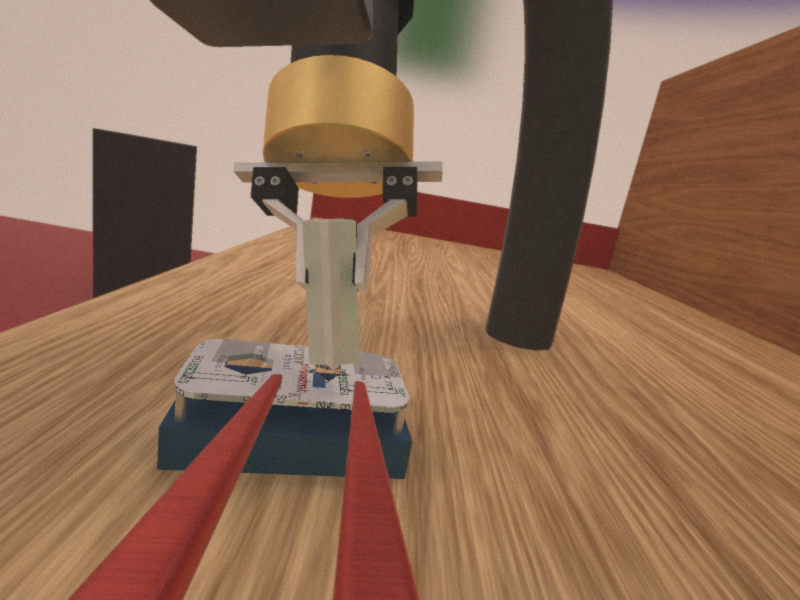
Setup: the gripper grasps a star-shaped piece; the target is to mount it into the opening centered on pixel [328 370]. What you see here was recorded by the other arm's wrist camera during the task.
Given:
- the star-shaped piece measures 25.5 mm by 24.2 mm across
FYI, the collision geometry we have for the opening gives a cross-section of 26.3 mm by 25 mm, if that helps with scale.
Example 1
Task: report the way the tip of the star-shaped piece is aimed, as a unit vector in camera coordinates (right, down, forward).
[0.00, 0.97, 0.23]
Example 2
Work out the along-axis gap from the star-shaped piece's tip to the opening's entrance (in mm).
15.0
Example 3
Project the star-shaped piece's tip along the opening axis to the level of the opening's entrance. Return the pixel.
(330, 387)
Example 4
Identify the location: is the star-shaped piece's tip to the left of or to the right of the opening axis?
right
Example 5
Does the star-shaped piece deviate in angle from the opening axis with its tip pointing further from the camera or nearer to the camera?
nearer
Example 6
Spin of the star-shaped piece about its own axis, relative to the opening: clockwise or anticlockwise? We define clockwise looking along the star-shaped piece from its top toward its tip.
clockwise
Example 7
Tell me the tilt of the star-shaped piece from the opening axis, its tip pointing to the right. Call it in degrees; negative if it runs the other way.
10
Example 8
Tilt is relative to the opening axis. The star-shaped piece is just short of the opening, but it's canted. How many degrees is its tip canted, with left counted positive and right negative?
-10°
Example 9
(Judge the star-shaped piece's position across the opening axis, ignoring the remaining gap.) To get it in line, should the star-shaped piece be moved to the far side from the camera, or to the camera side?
To the far side from the camera, 20.5 mm.
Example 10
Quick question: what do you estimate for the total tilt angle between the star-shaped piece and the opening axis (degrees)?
10
